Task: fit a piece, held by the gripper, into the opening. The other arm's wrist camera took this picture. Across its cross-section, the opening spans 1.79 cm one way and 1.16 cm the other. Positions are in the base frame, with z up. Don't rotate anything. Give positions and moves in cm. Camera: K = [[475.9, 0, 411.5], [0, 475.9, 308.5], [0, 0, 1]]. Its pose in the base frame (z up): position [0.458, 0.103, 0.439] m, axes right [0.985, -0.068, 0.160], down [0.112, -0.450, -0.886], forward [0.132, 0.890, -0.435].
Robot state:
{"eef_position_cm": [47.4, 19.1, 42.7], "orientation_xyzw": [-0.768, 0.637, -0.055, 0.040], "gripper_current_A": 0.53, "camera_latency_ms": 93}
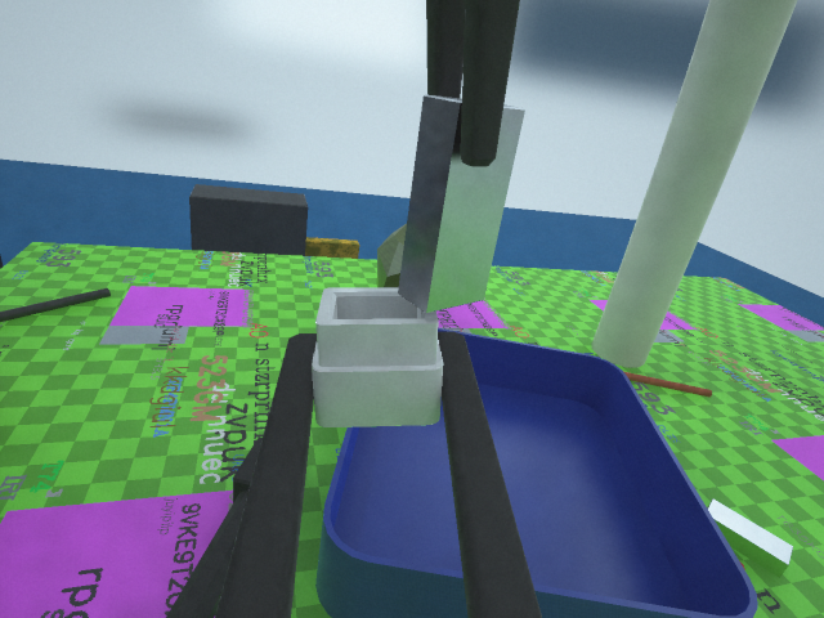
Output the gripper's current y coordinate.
19.1 cm

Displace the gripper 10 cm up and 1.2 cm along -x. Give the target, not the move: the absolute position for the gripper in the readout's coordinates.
[46.2, 19.1, 52.7]

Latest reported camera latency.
93 ms
